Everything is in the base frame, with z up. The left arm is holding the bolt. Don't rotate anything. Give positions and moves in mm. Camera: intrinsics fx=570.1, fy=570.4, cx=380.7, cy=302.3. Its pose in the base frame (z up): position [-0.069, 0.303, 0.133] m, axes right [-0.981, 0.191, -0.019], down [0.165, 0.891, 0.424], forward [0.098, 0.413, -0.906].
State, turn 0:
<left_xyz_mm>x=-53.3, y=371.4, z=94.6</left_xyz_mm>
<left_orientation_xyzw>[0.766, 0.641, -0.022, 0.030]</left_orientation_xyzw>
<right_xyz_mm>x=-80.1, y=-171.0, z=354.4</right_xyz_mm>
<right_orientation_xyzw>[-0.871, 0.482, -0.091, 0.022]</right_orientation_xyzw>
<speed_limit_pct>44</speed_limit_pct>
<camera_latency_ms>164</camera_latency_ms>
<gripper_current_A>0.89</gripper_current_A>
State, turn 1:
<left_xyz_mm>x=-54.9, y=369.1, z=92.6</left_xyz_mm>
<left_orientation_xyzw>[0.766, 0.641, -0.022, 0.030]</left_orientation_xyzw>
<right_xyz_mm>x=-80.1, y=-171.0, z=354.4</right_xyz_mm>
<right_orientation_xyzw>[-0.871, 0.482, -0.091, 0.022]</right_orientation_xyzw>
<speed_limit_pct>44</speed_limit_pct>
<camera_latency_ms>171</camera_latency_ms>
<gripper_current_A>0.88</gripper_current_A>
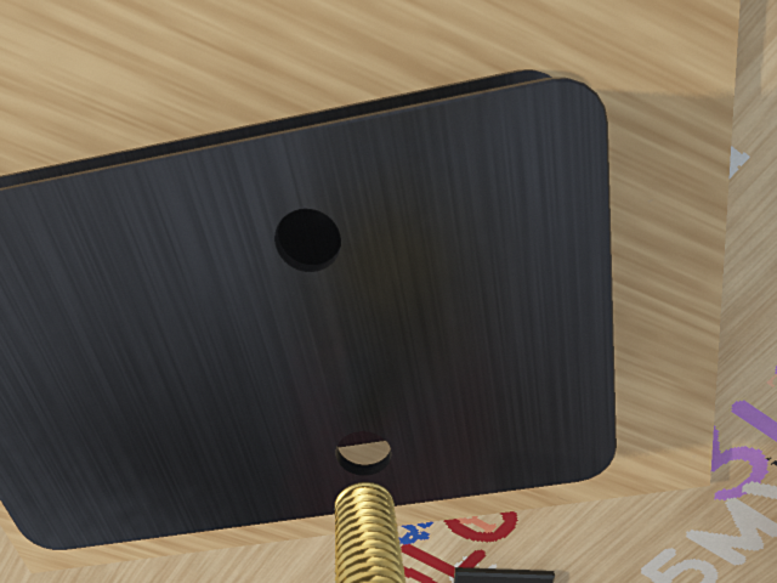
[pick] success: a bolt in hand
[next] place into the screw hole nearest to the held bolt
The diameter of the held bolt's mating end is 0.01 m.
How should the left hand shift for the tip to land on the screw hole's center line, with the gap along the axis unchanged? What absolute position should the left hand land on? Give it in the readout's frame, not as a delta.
x=-54.2, y=368.9, z=92.6
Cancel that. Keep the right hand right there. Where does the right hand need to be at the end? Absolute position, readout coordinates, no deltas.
x=-80.1, y=-171.0, z=354.4
